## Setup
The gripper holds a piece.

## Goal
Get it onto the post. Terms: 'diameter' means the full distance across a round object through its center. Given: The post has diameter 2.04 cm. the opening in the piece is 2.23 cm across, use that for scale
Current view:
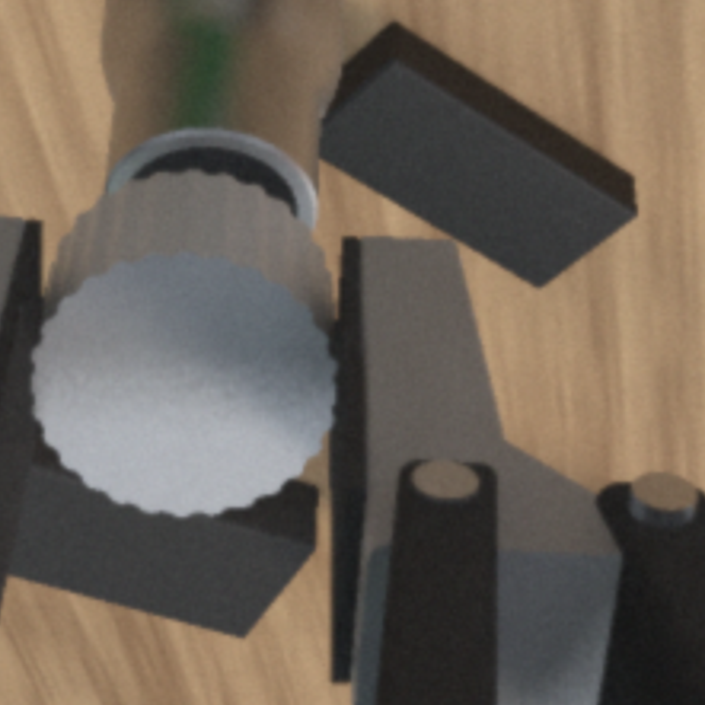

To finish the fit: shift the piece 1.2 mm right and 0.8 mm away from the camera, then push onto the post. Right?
No. Swing the piece's rear end 19° away from the camera, pivoting on its leading end. Then make that move, and push it straight on.

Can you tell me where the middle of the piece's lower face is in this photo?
(190, 300)

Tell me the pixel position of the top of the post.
(210, 210)

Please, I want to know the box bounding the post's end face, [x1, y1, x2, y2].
[106, 135, 313, 281]

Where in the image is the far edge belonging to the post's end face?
(204, 280)

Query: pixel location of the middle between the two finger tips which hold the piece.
(189, 317)

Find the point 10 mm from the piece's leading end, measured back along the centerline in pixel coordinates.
(186, 356)

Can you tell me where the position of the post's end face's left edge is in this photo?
(106, 202)

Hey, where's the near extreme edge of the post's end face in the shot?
(215, 135)

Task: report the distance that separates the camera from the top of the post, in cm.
20.1 cm

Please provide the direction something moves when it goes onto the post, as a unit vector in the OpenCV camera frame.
[0.02, -0.77, 0.64]

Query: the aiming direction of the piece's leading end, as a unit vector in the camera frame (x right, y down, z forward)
[-0.01, -0.52, 0.85]

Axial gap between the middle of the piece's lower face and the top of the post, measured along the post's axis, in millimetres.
12.2 mm

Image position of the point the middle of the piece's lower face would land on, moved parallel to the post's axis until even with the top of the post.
(198, 204)
